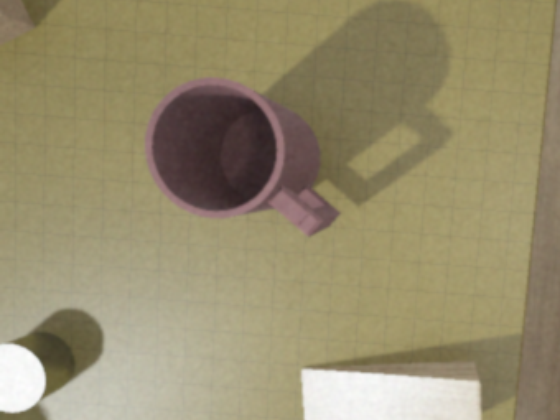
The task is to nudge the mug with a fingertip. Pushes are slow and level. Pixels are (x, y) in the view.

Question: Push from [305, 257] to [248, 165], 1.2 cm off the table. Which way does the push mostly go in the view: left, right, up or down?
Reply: up

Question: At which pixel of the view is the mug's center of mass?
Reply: [257, 161]

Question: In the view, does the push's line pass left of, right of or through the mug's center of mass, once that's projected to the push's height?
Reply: Left of it

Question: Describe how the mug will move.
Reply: It slides, and turns clockwise by about 30° (seen from above).
